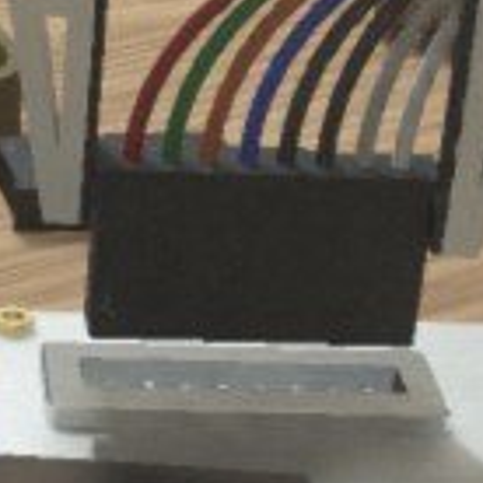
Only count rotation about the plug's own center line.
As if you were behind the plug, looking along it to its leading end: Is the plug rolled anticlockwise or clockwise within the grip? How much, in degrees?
anticlockwise, 8°

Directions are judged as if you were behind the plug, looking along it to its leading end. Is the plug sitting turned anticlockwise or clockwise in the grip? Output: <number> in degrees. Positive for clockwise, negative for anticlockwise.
-8
